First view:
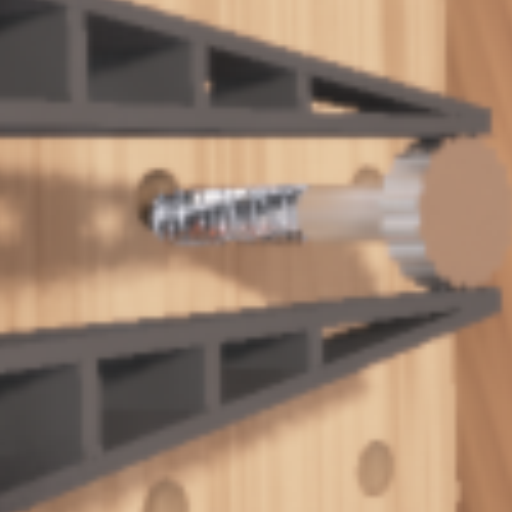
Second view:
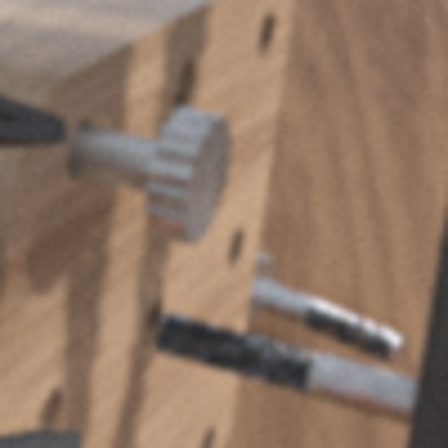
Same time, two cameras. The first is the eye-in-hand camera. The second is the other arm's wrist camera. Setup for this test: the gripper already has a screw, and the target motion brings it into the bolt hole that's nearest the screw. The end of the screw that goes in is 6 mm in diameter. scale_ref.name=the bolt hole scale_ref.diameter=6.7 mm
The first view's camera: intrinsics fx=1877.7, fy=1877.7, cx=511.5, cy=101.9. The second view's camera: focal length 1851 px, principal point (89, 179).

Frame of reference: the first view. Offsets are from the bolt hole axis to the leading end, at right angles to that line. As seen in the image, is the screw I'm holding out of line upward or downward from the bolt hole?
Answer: downward
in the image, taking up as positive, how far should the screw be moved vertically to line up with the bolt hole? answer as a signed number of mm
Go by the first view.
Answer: +1.8 mm
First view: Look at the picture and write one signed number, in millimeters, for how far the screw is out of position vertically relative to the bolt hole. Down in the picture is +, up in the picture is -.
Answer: +1.8 mm
